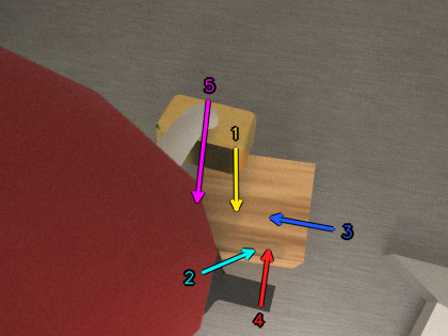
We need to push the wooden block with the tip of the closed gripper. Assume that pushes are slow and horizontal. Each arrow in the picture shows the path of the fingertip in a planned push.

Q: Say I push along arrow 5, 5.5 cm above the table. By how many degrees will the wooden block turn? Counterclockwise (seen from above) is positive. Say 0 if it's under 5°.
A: 29
